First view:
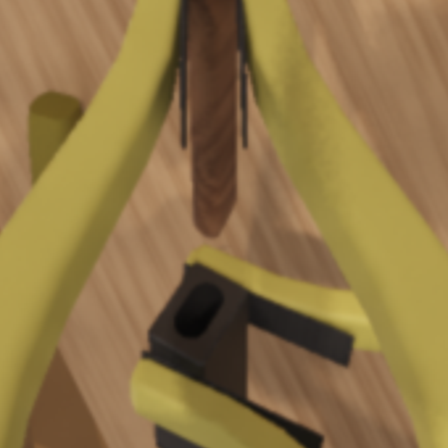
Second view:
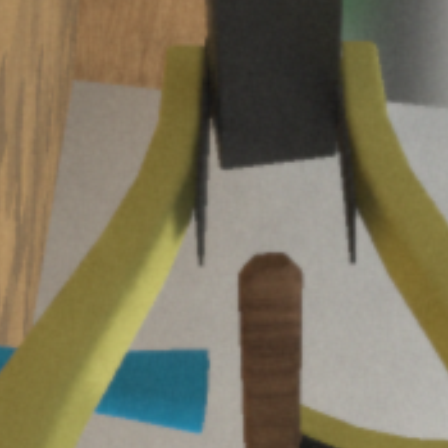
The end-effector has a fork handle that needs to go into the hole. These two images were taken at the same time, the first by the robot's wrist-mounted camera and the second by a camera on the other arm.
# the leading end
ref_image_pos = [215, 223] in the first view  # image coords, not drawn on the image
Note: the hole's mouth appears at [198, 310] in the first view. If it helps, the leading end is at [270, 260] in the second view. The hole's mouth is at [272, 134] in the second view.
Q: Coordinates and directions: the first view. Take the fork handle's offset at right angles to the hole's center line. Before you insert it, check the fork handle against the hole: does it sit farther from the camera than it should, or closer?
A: Closer

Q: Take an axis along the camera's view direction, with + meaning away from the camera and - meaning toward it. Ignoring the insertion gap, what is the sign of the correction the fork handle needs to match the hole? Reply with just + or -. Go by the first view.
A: +

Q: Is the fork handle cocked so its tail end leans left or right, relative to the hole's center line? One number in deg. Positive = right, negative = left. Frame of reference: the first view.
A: 0
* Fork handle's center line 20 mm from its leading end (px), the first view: [214, 145]
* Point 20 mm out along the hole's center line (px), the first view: [196, 241]
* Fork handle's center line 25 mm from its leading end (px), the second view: [271, 350]
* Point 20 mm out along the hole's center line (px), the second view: [273, 220]
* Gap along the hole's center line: 25.9 mm
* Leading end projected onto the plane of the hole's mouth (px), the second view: [268, 152]
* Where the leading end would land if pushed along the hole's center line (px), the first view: [217, 313]
